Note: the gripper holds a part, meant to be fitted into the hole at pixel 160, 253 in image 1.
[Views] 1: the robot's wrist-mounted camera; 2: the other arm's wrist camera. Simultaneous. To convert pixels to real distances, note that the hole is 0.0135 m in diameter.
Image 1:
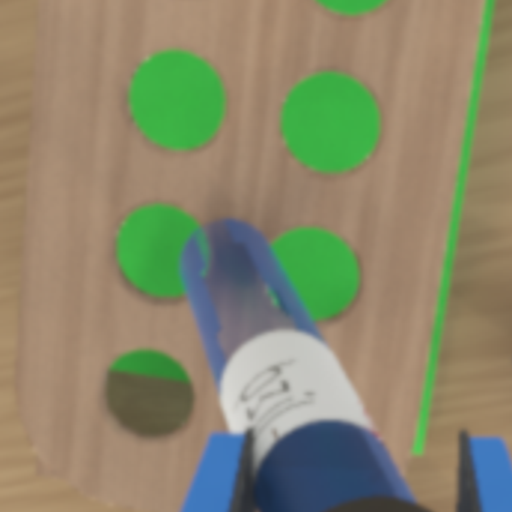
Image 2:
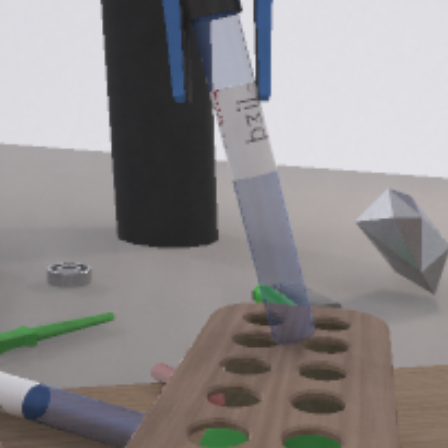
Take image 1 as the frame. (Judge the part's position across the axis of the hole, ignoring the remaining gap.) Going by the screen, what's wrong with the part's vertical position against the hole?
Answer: It's low
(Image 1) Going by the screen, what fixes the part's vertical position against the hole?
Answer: Bring it higher
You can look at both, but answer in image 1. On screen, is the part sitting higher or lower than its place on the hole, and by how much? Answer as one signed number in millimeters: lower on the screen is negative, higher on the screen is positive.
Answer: -0.7 mm
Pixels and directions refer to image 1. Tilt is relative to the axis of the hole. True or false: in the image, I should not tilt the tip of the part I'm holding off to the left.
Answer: True
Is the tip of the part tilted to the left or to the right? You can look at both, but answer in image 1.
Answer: The tip is tilted to the left.
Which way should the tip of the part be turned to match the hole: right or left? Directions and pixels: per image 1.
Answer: Right
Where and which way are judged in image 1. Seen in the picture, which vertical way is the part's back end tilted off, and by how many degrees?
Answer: Down, 2°
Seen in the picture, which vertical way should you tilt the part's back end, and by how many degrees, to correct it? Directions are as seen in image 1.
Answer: Up, 2°
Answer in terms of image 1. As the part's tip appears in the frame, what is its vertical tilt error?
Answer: Tip tilted up
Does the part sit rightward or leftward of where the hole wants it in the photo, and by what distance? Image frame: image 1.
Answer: Rightward, 9.5 mm
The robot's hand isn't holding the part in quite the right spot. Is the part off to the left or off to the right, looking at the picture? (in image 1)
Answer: It's off to the right.
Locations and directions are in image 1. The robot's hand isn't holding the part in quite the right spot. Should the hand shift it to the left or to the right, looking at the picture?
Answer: It should shift it to the left.
